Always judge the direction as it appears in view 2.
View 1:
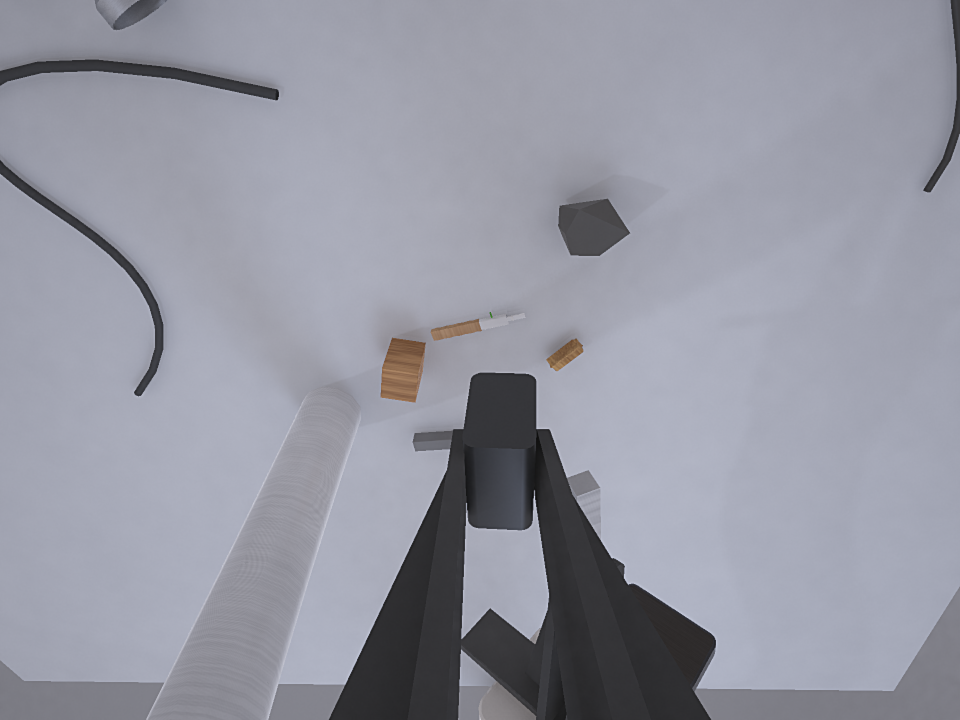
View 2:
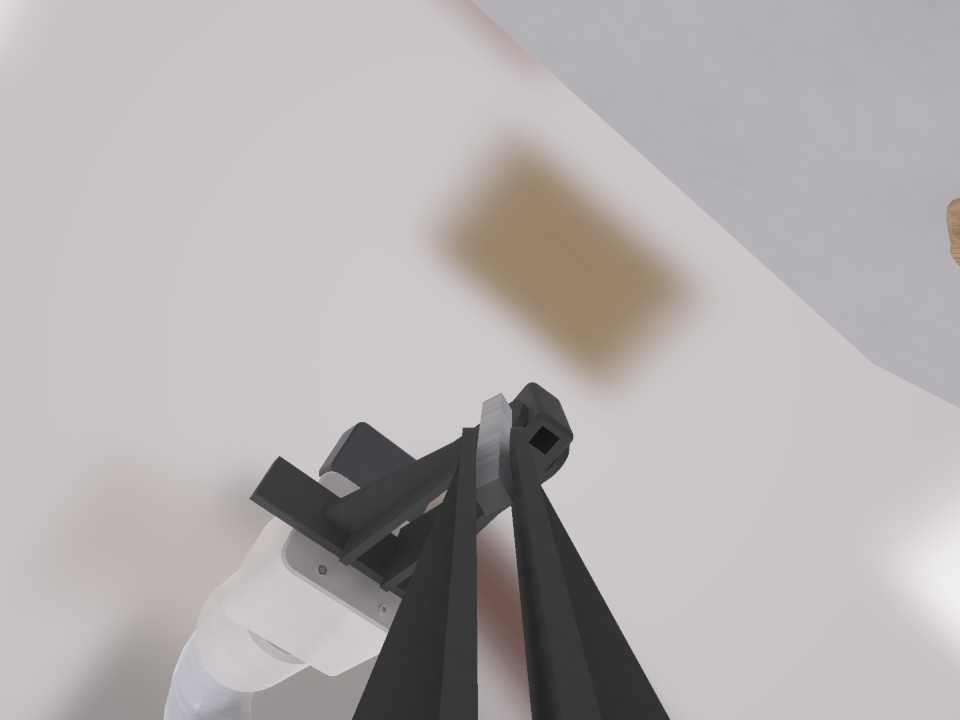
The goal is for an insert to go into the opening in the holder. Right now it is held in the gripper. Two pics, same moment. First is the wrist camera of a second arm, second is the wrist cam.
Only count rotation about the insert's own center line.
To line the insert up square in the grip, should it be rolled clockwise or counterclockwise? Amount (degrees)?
29° clockwise
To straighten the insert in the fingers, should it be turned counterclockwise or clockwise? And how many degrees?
29° clockwise
